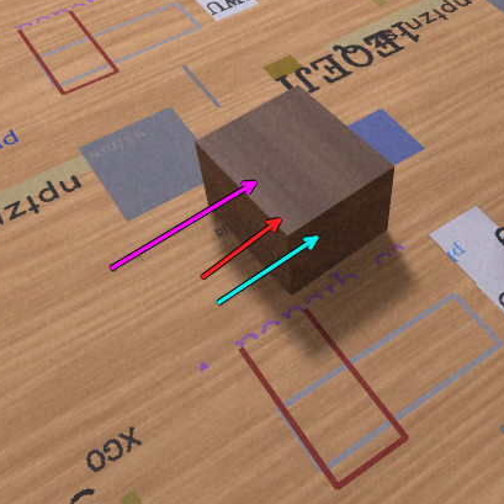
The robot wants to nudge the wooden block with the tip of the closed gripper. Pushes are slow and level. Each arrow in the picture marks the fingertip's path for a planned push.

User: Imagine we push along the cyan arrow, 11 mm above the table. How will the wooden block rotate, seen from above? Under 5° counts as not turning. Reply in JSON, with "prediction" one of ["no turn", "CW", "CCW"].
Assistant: {"prediction": "CCW"}
